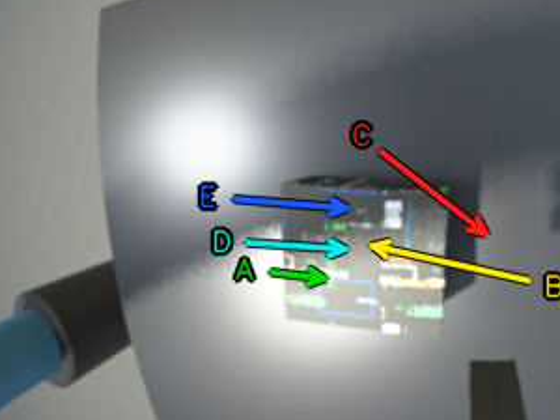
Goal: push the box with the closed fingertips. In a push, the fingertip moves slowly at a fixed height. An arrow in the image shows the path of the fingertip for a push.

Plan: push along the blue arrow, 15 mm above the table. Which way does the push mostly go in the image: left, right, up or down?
right

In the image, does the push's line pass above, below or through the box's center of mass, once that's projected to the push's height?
Above it

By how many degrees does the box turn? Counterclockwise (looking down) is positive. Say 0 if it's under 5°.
-14
